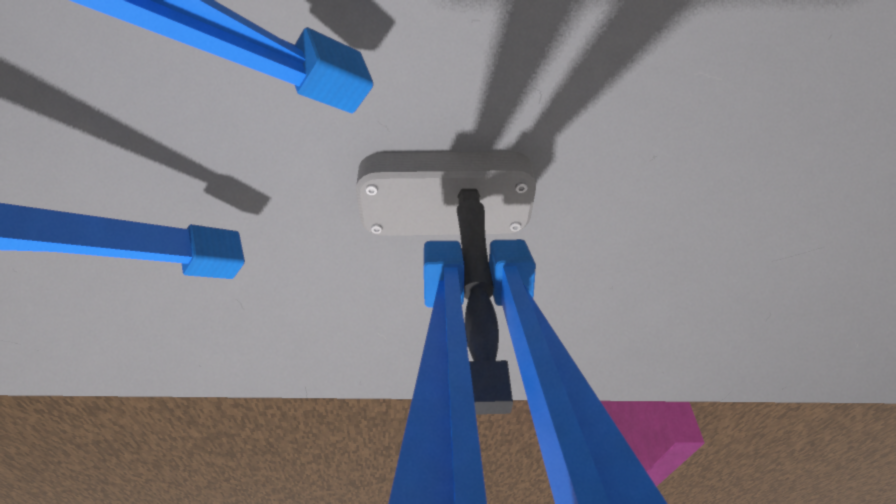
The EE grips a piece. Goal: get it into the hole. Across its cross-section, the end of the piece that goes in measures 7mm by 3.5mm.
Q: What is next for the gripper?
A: It's lined up and straight, so push it straight in.
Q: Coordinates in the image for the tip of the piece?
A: (469, 195)
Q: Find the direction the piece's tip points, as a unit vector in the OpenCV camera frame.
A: [-0.03, -0.74, 0.67]
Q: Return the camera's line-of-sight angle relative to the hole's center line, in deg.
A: 41.0°
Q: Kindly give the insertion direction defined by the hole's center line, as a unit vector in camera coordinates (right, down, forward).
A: [-0.03, -0.74, 0.67]
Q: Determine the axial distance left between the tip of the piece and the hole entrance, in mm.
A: 1.0 mm
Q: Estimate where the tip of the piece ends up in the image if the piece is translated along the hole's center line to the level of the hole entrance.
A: (468, 193)
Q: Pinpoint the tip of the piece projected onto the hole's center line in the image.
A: (469, 195)
